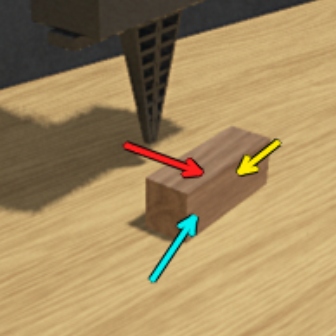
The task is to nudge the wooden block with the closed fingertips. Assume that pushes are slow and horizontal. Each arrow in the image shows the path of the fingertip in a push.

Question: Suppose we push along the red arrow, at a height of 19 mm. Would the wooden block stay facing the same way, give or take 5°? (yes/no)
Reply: no
